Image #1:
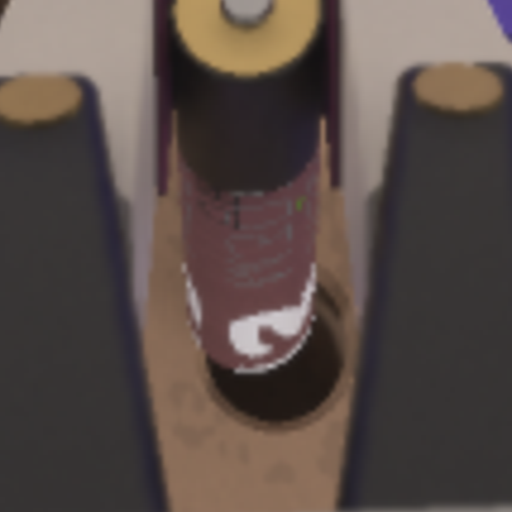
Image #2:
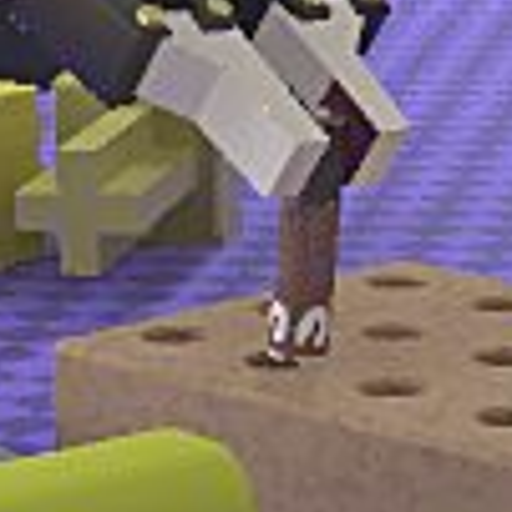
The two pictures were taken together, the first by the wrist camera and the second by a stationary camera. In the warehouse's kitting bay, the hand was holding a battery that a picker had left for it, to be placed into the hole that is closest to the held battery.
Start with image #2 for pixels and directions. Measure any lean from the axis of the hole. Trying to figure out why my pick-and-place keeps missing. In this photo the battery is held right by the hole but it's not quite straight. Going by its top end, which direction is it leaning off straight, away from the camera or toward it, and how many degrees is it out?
Toward the camera, 2°

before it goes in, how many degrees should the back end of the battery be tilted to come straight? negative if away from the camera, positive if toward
-2°

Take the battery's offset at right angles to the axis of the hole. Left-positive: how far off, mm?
-3 mm

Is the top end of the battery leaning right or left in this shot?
Right.
